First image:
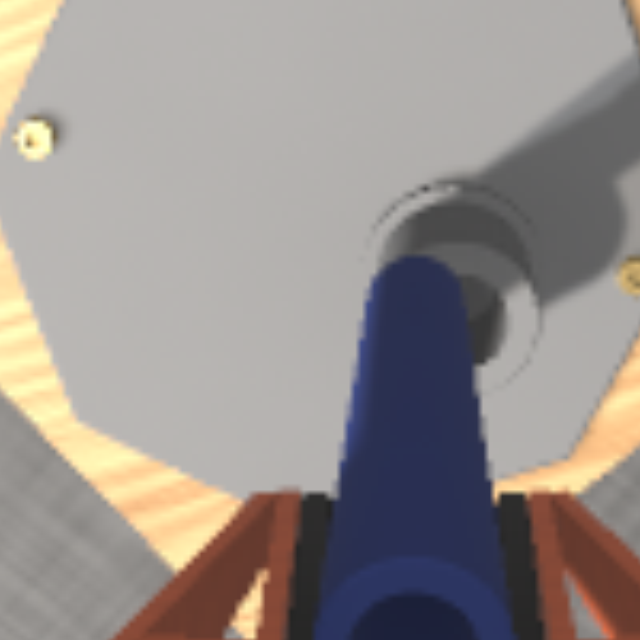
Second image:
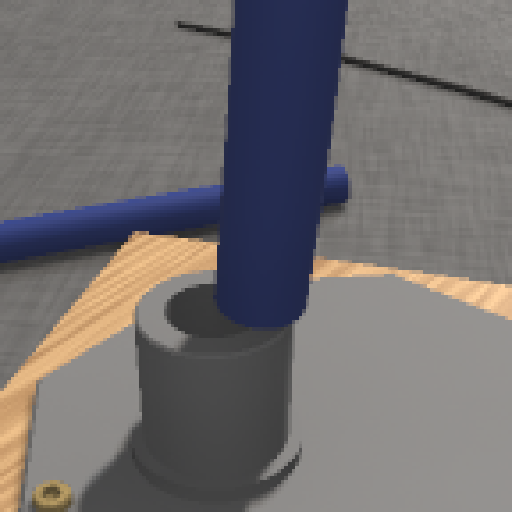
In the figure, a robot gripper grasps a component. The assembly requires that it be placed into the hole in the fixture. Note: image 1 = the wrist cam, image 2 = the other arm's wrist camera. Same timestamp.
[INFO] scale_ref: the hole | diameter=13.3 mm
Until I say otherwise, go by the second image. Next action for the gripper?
Swing the component's rear end 4° left and 7° away from the camera, pivoting on its tip. Move the component 6.3 mm left. Then slide it straight in.
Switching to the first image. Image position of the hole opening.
[457, 323]
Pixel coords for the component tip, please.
[415, 303]
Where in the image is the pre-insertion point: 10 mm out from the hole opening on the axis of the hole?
[459, 349]
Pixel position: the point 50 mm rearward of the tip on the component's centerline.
[415, 389]
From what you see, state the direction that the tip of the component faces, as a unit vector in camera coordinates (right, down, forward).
[0.01, 0.01, 1.00]
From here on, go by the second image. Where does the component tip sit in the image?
[260, 298]
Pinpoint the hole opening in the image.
[213, 309]
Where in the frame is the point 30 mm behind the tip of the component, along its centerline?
[282, 92]
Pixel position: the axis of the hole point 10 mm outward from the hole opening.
[212, 243]
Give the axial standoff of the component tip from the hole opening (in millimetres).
1.6 mm
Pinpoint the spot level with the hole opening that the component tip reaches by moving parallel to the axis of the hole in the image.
[260, 309]
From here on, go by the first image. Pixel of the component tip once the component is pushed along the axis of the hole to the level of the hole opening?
[415, 299]
